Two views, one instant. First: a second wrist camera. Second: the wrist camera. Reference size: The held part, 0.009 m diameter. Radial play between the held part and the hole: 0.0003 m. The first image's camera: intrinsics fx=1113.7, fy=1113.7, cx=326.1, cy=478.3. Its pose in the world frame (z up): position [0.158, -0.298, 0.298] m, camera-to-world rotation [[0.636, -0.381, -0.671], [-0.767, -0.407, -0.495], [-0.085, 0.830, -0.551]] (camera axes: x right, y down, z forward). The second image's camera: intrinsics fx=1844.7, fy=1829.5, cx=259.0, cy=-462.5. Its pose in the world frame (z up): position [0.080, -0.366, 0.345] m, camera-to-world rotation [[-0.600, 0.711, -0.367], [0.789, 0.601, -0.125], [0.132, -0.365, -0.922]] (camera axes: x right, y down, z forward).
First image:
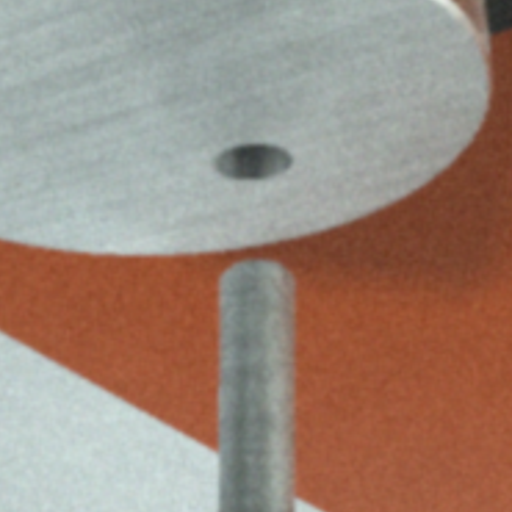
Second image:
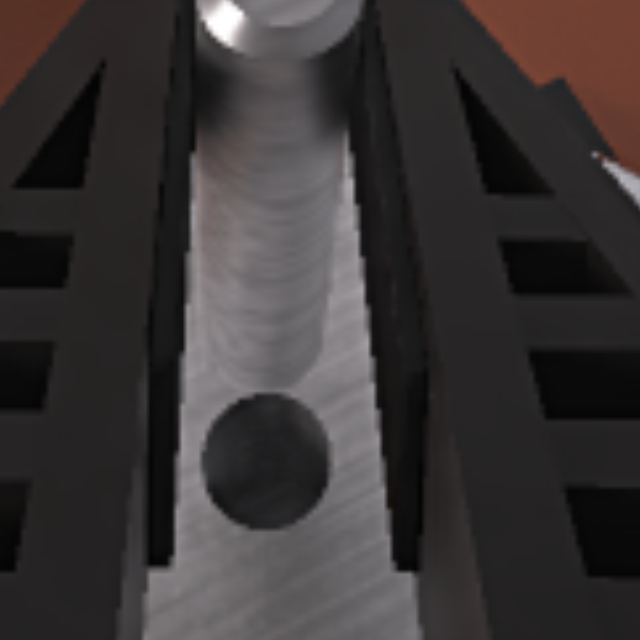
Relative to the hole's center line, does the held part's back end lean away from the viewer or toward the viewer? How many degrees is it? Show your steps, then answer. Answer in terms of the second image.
Tip at (260, 335)
30 mm back along its center line: (271, 135)
If it were straight, that would be at (229, 131)
The difference has a component of 10.1 px toward the viewer
At about 15.63 px/mm, that's 10.1 / 15.63 = 0.6 mm
Its back end leans asin(0.6 / 30) = 1° that way, so its tip points away from the viewer
Answer: toward, 1°

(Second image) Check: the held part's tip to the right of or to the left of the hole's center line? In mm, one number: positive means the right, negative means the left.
+1.0

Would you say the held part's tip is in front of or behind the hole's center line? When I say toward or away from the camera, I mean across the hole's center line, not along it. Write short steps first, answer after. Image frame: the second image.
The second image: tip at (260, 335), hole at (266, 460)
The first image: tip at (257, 269), hole at (252, 162)
Let g be the gap along the axis, d the offset away from the second image's camera, and s the offset to the right in the second image
s ≈ 1.0 mm
In the second image it looks 7.9 mm out along the axis: 0.32 g + 0.95 d - 0.01 s = 7.9
In the first image it looks 12.4 mm out along the axis: 0.9 g + 0.42 d + 0.06 s = 12.4
Solving: g = 11.7 mm, d = 4.4 mm
Answer: behind

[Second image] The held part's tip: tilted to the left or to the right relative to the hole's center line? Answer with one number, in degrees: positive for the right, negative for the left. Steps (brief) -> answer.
Tip at (260, 335)
30 mm back along its center line: (271, 135)
If it were straight, that would be at (229, 131)
The difference has a component of 40.9 px to the right
At about 16.96 px/mm, that's 40.9 / 16.96 = 2.4 mm
Its back end leans asin(2.4 / 30) = 5° that way, so its tip points to the left
Answer: -5
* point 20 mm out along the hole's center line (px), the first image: (266, 325)
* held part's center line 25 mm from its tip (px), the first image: (256, 474)
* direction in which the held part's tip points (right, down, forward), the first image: [-0.01, -0.98, 0.17]
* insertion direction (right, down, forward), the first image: [-0.09, -0.98, 0.16]
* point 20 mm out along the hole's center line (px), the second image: (248, 352)
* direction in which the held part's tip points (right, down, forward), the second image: [-0.02, 0.71, 0.71]
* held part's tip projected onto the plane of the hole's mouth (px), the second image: (270, 397)
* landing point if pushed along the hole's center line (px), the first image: (250, 179)

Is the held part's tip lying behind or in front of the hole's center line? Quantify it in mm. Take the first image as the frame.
behind, 4.4 mm

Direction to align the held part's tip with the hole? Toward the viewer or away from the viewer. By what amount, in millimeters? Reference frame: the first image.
toward, 4.4 mm
